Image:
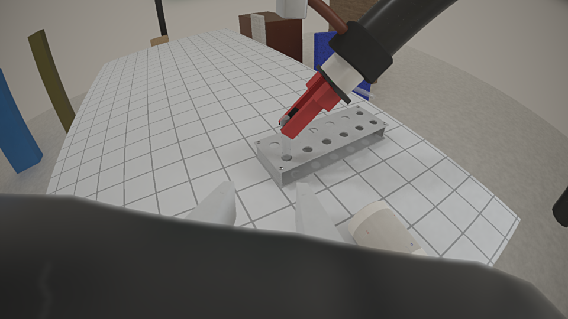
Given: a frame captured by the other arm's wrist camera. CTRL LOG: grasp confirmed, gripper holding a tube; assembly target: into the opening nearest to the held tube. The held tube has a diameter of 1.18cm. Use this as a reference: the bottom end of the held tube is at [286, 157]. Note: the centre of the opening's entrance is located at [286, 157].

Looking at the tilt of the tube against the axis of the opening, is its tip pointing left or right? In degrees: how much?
0°
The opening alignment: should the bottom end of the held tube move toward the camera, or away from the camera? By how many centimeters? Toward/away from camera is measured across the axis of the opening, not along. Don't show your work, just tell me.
Away, 0.1 cm
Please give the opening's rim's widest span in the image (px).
11 px
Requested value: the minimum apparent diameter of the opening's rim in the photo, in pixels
7 px
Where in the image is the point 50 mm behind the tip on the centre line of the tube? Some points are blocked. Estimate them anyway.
[285, 127]
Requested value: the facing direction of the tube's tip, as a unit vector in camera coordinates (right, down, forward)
[0.04, 0.75, 0.66]
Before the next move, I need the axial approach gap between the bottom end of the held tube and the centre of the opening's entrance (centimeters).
0.1 cm
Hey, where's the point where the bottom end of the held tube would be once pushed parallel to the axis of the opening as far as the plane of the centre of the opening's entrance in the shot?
[286, 158]
